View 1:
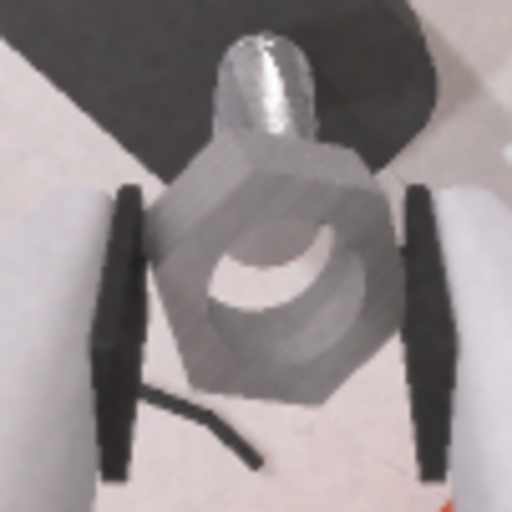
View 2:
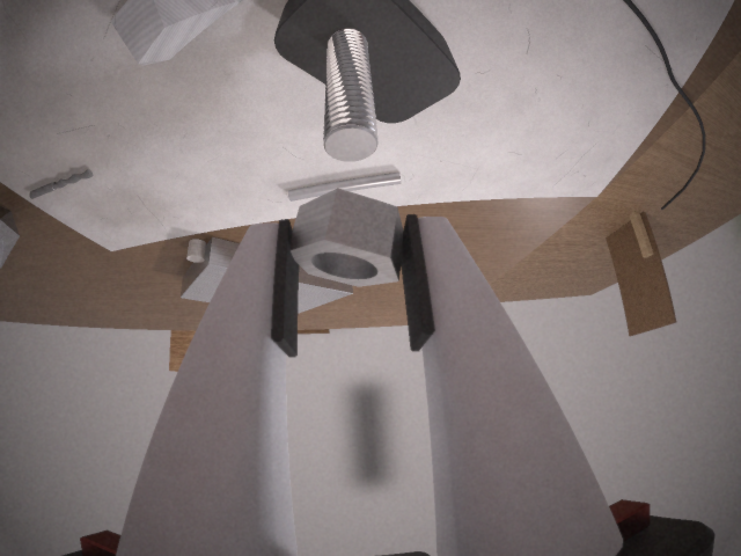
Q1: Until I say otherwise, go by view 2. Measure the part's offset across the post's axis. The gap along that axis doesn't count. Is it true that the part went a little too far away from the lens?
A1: Yes
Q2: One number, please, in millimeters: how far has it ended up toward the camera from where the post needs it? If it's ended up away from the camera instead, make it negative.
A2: -4 mm
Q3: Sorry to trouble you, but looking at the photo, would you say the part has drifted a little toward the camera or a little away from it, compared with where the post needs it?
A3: away
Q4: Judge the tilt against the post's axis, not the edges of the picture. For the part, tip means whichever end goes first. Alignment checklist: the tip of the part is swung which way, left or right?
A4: right
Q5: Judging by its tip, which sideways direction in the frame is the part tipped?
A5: Right
